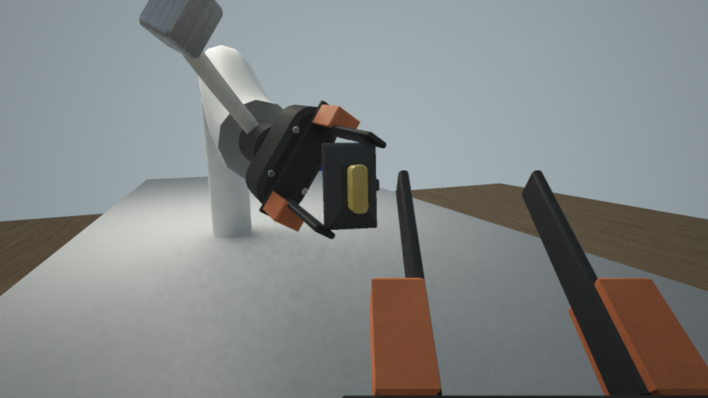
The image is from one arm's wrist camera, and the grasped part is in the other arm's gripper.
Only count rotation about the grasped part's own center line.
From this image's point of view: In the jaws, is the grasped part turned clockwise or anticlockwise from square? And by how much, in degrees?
Anticlockwise, 31.3°
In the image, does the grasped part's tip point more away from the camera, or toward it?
Toward
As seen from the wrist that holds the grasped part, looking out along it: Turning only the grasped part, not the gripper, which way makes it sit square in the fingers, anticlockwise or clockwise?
Anticlockwise
